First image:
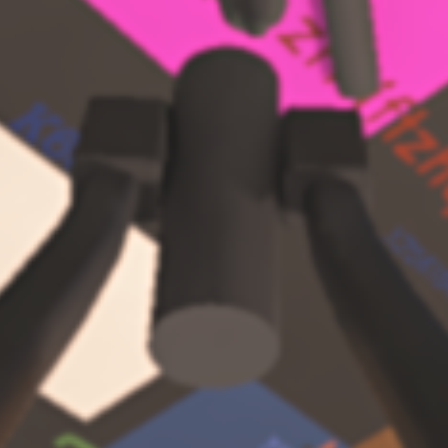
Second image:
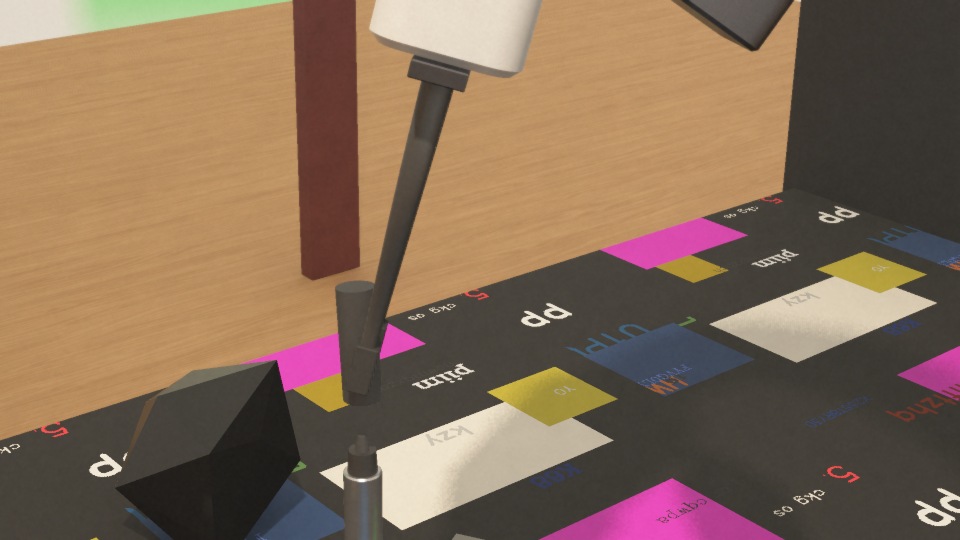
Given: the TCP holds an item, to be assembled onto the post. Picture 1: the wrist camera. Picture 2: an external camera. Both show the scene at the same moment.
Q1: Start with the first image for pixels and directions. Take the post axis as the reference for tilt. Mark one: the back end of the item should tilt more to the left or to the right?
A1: right
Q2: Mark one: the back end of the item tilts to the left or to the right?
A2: left
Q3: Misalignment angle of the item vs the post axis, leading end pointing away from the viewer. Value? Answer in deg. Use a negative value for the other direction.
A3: -3
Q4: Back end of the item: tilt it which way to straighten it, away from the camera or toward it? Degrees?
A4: Toward the camera, 3°
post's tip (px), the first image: x=257, y=29
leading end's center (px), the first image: x=227, y=84
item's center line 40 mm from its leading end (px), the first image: x=214, y=324
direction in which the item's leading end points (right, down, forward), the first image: [-0.04, -0.60, 0.80]
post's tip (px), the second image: x=362, y=435
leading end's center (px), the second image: x=362, y=398
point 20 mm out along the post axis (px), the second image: x=361, y=386
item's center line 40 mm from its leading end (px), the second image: x=355, y=294
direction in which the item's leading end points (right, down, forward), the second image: [0.04, 0.96, 0.29]
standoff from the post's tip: 12 mm
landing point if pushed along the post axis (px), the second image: x=363, y=428
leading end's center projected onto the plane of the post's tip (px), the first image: x=222, y=30
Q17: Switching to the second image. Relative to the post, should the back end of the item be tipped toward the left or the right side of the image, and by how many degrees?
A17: Toward the right side, 3 degrees
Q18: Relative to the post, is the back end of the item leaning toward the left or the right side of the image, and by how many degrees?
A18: Toward the left side, 3 degrees
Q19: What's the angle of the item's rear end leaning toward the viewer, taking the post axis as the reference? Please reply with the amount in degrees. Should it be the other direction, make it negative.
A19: -6
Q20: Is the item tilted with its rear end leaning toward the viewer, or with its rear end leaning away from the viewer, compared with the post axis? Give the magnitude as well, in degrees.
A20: away, 6 degrees
